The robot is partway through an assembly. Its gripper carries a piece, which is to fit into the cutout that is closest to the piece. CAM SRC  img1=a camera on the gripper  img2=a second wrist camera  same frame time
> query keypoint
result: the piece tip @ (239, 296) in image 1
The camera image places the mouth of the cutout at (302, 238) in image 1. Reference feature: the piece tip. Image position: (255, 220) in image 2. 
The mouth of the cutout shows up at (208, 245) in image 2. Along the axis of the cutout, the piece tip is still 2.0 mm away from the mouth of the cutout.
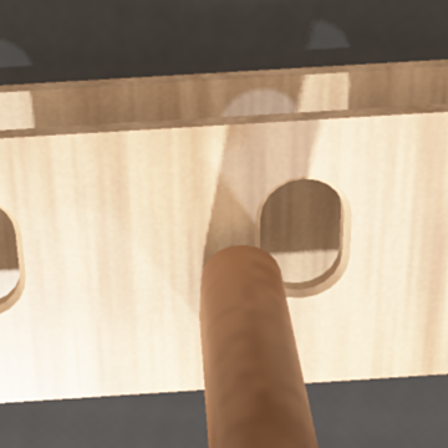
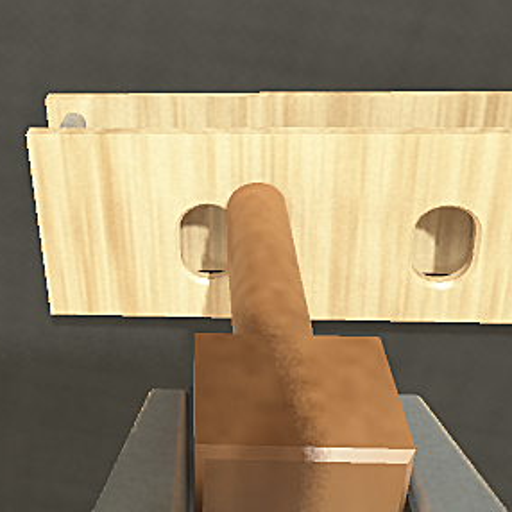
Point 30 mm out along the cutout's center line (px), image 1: (356, 379)
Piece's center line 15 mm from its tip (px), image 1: (249, 365)
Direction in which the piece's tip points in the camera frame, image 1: [0.02, -0.41, 0.91]
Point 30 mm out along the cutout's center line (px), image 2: (201, 358)
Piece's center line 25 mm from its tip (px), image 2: (267, 310)
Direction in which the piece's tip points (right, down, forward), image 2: [0.02, -0.41, 0.91]
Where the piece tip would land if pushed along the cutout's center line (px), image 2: (255, 214)
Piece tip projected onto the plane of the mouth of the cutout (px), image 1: (237, 288)
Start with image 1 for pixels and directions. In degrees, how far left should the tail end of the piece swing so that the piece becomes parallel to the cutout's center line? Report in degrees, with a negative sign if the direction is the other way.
-3.4
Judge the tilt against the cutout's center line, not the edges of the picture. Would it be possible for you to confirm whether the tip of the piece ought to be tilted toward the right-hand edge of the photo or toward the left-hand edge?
It ought to be tilted toward the left-hand edge.
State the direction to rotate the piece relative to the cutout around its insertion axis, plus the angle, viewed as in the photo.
counterclockwise, 3.3°
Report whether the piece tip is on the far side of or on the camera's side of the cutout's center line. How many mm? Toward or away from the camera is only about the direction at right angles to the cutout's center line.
5 mm to the far side
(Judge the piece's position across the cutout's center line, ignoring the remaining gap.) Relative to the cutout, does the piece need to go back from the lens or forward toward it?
Forward toward the lens, 5 mm.
